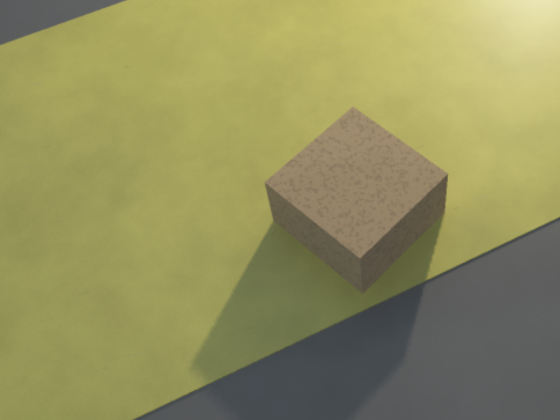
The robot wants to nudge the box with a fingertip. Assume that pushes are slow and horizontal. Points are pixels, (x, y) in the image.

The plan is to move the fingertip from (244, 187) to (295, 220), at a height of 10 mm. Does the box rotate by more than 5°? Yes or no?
Yes
